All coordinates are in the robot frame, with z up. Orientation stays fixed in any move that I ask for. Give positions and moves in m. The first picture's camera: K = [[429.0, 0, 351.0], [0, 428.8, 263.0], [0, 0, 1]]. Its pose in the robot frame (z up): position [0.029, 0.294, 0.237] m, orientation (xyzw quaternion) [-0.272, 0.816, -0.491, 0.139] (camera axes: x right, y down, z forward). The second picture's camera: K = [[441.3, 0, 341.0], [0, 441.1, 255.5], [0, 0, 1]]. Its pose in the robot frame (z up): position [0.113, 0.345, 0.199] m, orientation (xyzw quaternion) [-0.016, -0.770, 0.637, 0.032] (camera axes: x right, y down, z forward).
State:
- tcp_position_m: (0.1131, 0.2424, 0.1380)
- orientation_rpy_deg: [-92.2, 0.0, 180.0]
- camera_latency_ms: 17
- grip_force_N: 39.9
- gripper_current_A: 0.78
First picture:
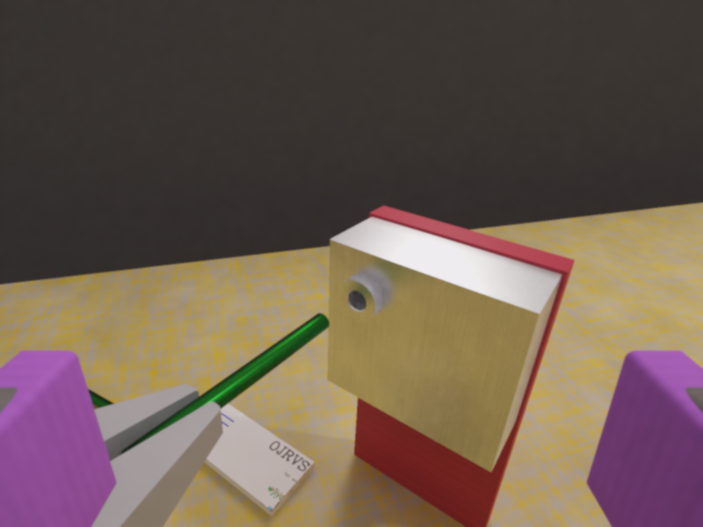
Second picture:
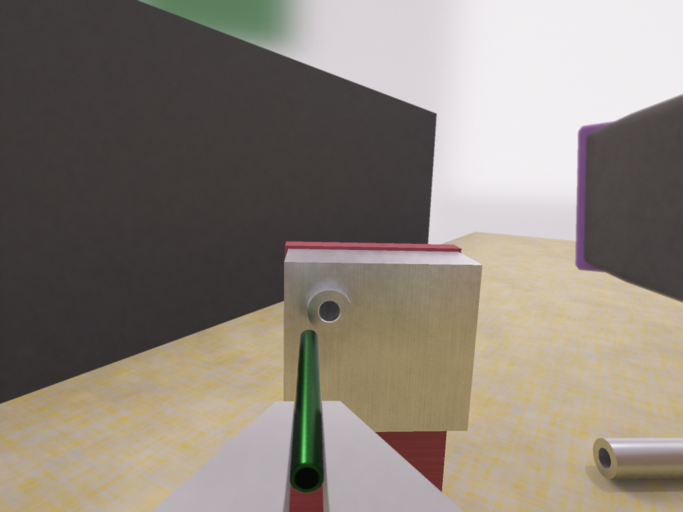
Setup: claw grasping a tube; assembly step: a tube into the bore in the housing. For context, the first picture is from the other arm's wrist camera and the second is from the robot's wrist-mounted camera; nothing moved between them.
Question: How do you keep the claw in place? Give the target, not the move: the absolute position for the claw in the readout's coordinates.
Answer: (0.1131, 0.2424, 0.1380)
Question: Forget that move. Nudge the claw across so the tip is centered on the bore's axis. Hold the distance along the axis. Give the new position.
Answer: (0.1051, 0.2424, 0.1449)
